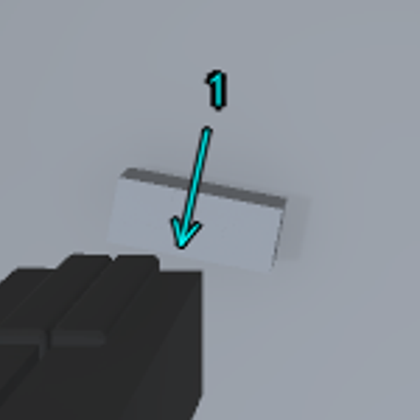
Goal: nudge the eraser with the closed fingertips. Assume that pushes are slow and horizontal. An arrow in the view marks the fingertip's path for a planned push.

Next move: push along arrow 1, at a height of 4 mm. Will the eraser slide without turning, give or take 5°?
No.
